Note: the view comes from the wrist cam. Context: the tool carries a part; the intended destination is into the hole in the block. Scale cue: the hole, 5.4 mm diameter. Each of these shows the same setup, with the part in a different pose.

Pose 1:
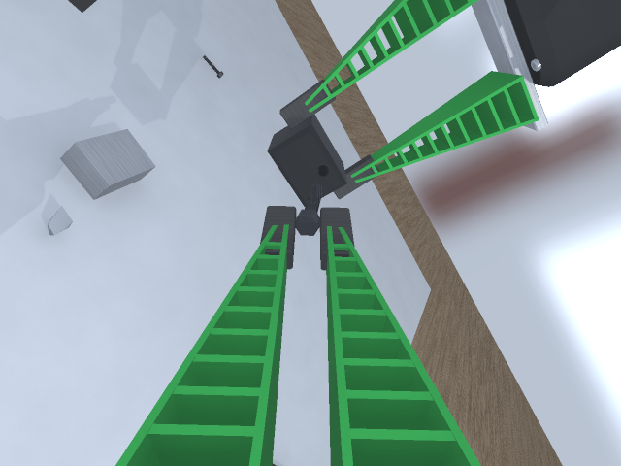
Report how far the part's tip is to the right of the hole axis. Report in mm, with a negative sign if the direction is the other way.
-3
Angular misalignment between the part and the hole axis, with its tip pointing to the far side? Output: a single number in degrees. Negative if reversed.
0
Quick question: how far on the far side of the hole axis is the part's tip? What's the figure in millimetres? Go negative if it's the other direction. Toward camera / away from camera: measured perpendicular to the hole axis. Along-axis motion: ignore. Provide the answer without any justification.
-1
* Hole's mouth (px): (323, 170)
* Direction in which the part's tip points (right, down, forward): [0.12, -0.48, 0.87]
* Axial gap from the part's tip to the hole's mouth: 25 mm

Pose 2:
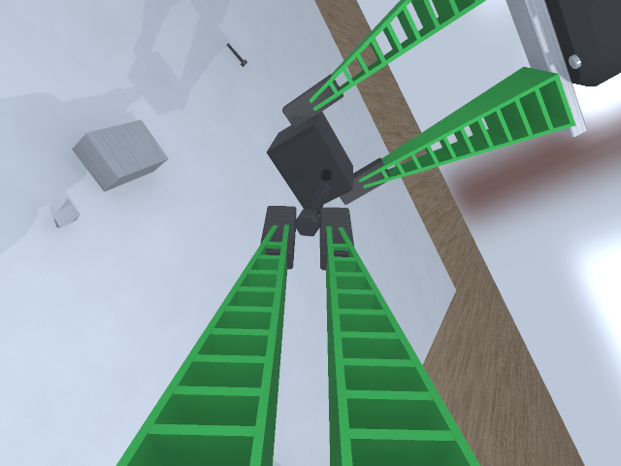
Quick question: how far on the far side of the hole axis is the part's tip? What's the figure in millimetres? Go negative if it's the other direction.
+1
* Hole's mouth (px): (326, 175)
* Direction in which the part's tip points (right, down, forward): [0.21, -0.49, 0.84]
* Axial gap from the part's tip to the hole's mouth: 11 mm

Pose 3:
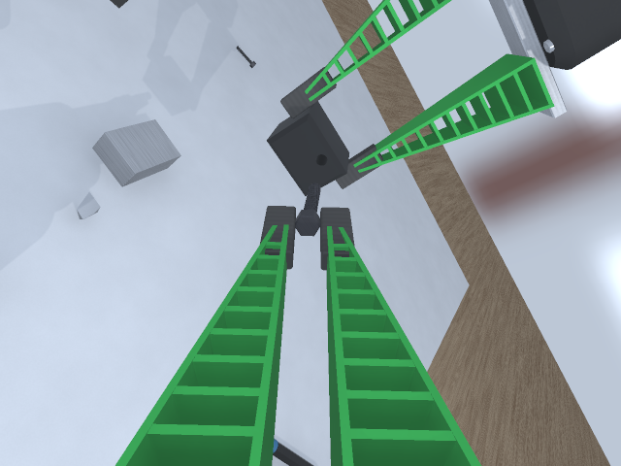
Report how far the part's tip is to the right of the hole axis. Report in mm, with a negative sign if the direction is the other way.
+1
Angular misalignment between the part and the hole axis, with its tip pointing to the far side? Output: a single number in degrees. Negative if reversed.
+1
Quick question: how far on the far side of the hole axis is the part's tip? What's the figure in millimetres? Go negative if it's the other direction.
+2
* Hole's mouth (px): (321, 160)
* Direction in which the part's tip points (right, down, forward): [0.09, -0.50, 0.86]
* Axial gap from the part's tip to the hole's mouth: 27 mm

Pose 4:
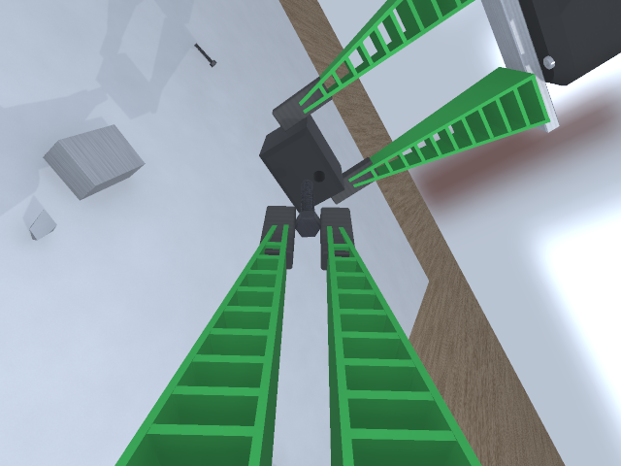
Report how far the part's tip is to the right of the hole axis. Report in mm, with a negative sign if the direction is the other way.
-5
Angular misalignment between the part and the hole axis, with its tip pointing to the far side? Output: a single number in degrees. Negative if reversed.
-3
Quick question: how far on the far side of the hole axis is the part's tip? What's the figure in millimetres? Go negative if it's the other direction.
-2
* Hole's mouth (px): (319, 176)
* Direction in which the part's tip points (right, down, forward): [-0.01, -0.55, 0.83]
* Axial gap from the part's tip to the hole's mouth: 13 mm

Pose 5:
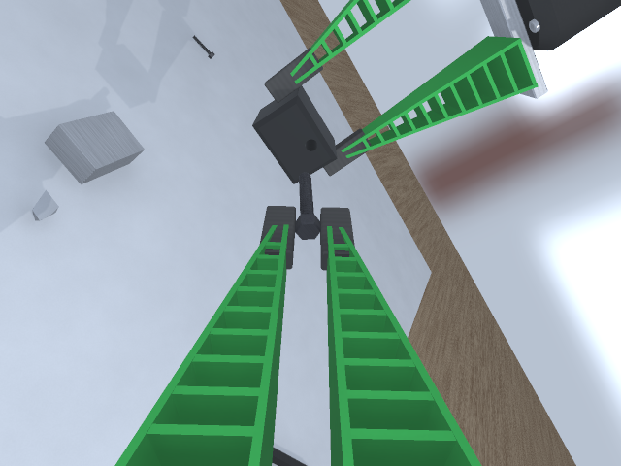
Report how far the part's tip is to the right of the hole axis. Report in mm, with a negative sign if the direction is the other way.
-2
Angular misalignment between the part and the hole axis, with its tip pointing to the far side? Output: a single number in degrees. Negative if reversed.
-12
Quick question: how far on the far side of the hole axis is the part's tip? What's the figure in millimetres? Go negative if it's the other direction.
+5
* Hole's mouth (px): (311, 145)
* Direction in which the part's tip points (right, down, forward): [-0.04, -0.68, 0.73]
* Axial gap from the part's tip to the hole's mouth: 24 mm

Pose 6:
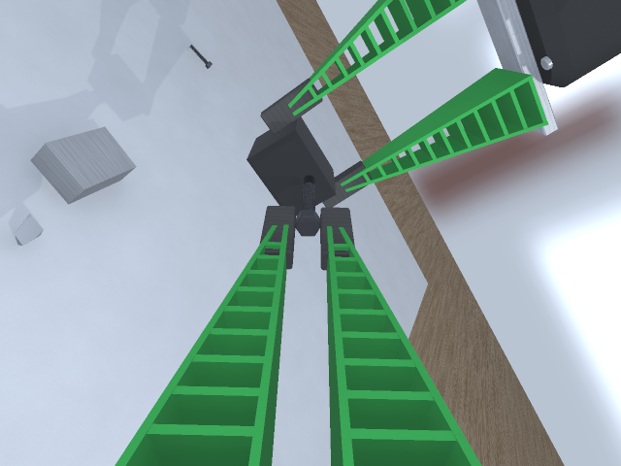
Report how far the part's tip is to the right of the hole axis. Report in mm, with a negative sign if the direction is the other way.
0
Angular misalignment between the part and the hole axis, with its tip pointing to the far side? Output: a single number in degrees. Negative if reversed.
0
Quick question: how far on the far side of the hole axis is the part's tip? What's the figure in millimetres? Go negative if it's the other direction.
0
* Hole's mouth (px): (309, 181)
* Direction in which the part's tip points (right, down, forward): [0.01, -0.51, 0.86]
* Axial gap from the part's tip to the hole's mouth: 7 mm
